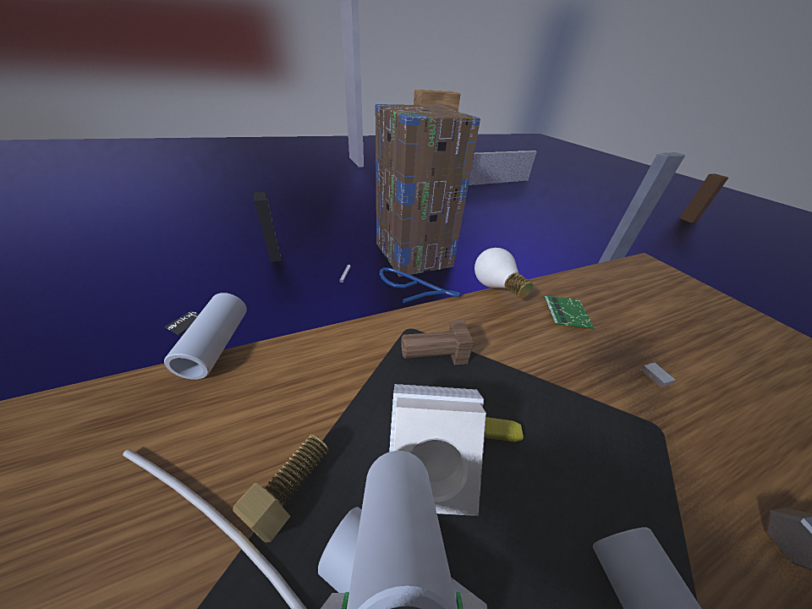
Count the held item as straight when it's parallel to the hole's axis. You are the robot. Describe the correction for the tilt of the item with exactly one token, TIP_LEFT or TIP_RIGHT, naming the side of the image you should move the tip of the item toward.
TIP_RIGHT
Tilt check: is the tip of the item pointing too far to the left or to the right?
left
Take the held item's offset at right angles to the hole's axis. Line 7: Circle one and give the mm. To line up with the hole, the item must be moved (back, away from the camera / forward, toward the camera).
Back, away from the camera, 4.9 mm
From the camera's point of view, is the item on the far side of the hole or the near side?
The near side
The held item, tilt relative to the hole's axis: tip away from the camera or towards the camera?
away
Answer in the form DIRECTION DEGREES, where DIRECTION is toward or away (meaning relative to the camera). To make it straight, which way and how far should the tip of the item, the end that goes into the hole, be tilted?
toward 3.5
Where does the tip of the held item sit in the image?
[397, 482]
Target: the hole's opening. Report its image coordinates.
[435, 470]
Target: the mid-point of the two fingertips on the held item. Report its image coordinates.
[402, 600]
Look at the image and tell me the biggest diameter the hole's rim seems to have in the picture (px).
59 px
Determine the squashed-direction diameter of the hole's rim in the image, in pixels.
57 px
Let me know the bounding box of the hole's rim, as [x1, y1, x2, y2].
[406, 441, 465, 499]
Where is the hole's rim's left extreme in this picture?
[406, 472]
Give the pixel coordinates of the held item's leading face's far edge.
[399, 514]
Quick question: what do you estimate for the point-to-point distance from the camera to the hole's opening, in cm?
22.4 cm
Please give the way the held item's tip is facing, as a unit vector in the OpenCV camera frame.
[-0.06, 0.04, 1.00]
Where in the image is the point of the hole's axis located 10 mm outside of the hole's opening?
[437, 479]
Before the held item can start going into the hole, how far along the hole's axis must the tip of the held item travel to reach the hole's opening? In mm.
17.7 mm
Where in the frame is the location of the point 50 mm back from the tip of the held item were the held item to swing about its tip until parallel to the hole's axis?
[394, 558]
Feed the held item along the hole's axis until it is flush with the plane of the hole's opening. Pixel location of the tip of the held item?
[398, 465]
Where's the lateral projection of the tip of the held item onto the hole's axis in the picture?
[438, 488]
